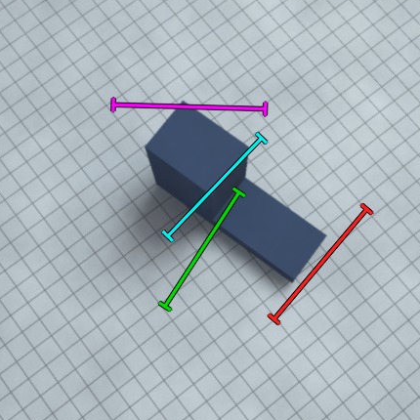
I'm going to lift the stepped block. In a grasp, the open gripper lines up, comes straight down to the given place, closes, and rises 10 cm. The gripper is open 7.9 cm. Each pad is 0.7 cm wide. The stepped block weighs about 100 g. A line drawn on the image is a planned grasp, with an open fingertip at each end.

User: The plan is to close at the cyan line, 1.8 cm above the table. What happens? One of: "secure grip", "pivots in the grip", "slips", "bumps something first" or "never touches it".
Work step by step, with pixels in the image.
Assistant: Open fingertips: (167, 236) and (261, 138)
Way in: clear.
The fingers overlap it by 4.6 cm from their tips.
Width at the pads: 3.2 cm
Once gripped, the pads press on it about 5° from head-on.
Weight: about 100 g
Center of mass: (214, 181), 0.1 cm horizontally from the middle of where it's gripped
The pads can hold that.
Answer: secure grip
